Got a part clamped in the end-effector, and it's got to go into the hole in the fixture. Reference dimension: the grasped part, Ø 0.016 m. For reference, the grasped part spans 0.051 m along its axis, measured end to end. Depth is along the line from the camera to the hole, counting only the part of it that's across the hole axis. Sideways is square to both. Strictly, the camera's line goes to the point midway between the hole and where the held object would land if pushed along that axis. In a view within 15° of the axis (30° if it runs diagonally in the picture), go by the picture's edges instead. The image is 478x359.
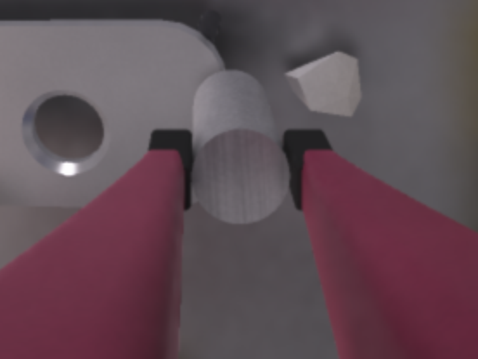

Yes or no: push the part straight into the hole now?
No. Swing the part's rear end 3 deg left and 10 deg farther from the camera, pivoting on its leading end. Shift the part 30 mm left and 23 mm farther from the camera. Then slide it straight in.
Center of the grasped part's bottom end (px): (230, 106)
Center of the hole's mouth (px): (65, 132)
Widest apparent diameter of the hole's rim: 75 px
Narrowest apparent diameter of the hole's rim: 67 px
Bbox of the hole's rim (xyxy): [29, 97, 102, 166]
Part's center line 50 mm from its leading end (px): (240, 174)
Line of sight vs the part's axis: 13 deg
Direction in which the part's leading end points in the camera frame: [0.00, -0.15, 0.99]
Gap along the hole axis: 3 mm
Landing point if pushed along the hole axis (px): (231, 102)
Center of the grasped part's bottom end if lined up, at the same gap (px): (62, 137)
